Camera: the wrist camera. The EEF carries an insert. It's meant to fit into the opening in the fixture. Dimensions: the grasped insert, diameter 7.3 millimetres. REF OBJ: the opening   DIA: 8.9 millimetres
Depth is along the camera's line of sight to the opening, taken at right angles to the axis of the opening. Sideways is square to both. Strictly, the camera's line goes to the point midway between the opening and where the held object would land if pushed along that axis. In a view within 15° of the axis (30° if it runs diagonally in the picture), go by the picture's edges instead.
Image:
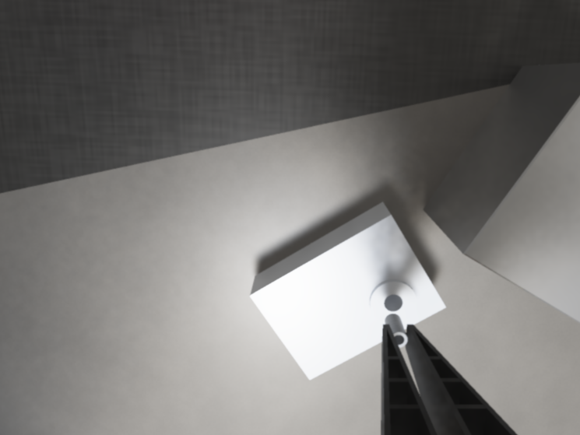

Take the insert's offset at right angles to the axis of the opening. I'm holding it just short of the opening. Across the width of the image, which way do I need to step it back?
To the right.
